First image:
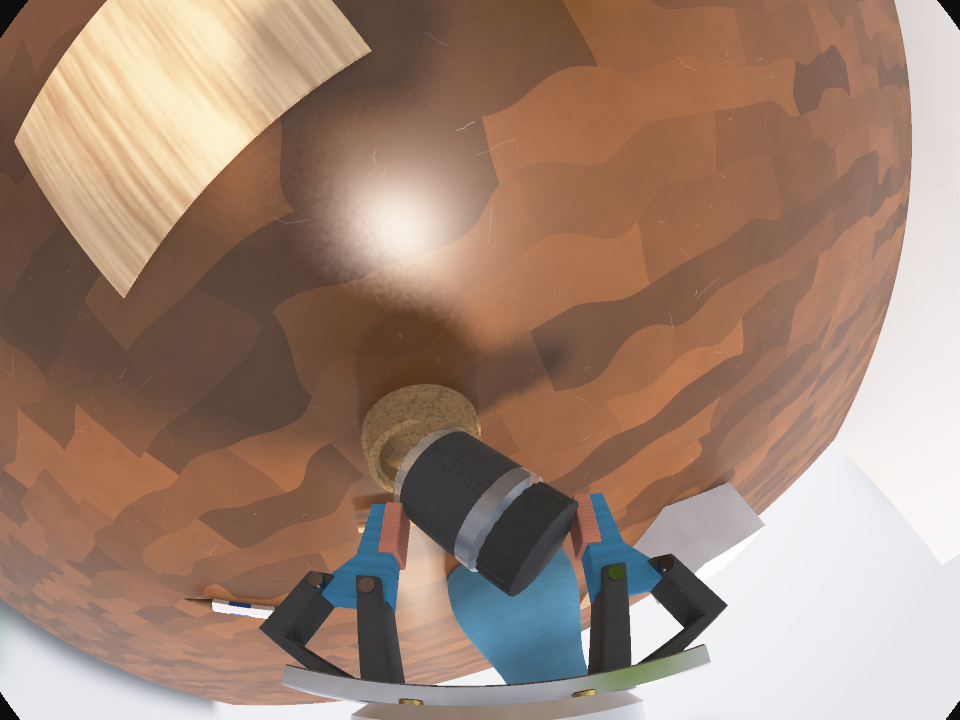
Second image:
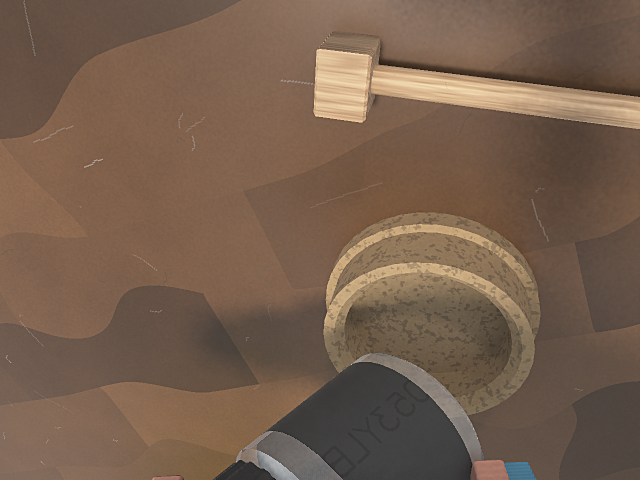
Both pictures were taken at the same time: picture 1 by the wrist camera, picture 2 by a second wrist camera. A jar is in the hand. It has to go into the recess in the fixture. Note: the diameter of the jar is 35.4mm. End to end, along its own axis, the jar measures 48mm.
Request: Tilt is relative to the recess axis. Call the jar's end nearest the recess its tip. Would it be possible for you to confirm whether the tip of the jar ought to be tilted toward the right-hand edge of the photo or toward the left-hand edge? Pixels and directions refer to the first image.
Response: It ought to be tilted toward the right-hand edge.
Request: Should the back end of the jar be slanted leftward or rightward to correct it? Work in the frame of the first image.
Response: It should be slanted leftward.
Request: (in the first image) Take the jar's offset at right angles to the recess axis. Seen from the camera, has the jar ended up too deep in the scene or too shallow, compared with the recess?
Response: Too shallow
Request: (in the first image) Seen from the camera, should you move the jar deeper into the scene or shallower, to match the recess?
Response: Deeper
